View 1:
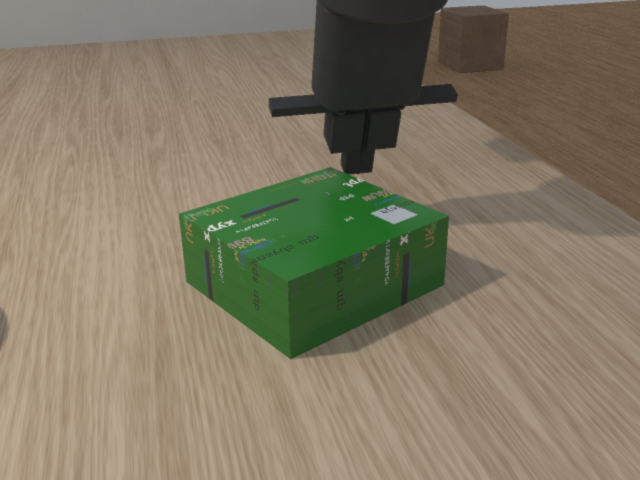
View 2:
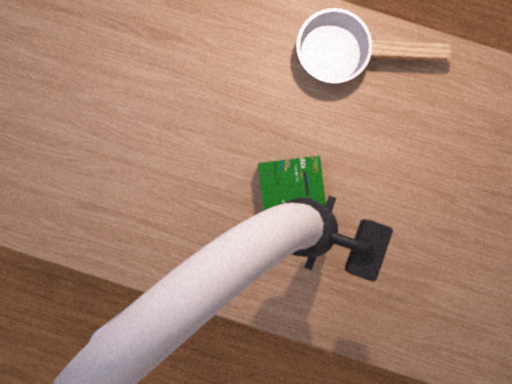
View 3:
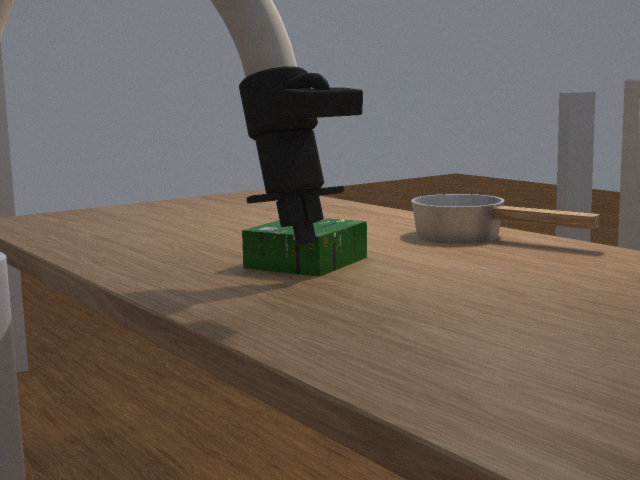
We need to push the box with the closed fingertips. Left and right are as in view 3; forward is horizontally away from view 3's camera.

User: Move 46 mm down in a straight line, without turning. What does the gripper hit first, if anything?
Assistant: The box
